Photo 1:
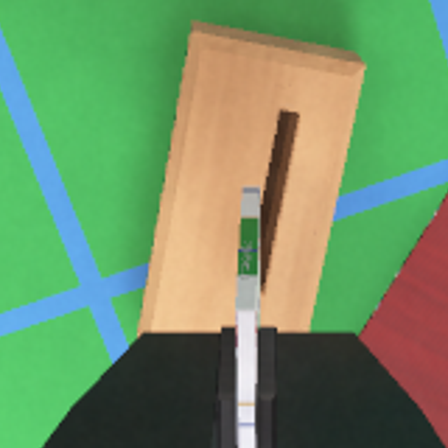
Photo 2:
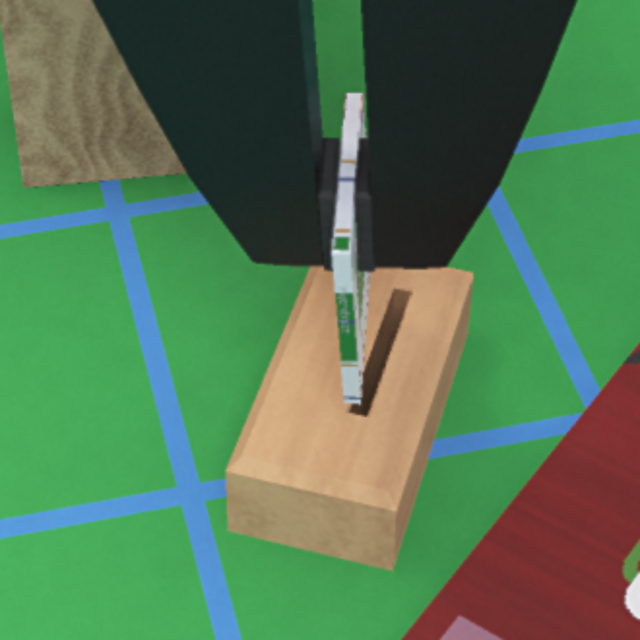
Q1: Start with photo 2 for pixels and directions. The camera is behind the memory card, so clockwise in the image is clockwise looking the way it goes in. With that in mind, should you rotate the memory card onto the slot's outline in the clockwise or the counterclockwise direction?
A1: Rotate it in the clockwise direction.
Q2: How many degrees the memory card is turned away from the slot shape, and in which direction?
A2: 11° counterclockwise
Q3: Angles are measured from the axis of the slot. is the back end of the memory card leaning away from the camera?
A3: no
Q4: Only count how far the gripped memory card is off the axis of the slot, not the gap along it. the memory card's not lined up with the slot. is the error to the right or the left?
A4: to the left
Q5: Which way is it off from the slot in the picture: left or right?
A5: Left
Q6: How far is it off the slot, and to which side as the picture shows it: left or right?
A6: 3.2 mm to the left
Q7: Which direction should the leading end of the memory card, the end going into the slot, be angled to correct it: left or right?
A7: left
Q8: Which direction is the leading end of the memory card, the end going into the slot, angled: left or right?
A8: right
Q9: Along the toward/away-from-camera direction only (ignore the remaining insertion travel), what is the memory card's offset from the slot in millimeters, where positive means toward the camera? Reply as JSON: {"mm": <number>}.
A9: {"mm": 6.3}
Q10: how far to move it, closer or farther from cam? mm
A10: farther, 6.3 mm
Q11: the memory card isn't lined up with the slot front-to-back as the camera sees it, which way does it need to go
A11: back, away from the camera
